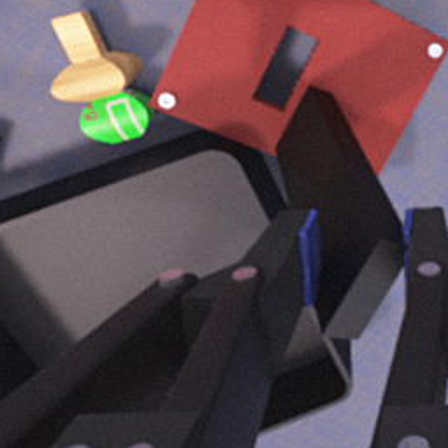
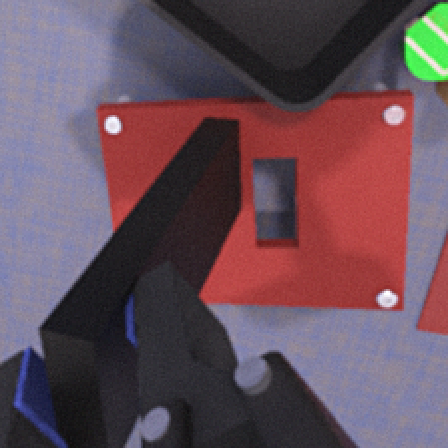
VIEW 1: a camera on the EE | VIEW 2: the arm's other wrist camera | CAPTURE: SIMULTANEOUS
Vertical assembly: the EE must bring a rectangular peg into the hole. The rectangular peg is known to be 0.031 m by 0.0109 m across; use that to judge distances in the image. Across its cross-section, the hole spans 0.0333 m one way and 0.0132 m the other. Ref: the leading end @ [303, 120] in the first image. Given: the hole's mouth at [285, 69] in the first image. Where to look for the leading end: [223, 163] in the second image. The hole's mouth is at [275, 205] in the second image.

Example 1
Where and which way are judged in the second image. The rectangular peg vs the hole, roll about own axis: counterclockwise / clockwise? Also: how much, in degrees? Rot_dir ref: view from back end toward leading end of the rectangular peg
1 degree clockwise

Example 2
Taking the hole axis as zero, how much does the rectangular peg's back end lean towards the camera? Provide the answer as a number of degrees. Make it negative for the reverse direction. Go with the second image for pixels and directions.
0

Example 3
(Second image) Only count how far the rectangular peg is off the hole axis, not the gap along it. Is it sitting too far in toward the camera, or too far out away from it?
Too far in toward the camera

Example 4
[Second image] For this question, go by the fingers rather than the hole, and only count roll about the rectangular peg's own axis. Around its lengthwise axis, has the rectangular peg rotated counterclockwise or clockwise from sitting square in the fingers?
Clockwise

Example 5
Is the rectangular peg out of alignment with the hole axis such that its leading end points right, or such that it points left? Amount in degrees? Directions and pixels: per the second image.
14 degrees right

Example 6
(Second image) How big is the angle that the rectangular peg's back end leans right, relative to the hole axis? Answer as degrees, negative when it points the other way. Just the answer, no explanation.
-14
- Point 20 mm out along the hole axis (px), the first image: [280, 84]
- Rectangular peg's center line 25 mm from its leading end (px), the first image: [315, 150]
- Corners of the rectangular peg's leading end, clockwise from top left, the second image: [205, 117], [239, 119], [242, 207], [209, 203]
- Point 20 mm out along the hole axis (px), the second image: [278, 240]
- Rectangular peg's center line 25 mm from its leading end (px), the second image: [199, 202]
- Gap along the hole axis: 1.5 mm
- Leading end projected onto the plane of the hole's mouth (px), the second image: [224, 161]
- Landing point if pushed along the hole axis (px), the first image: [303, 119]
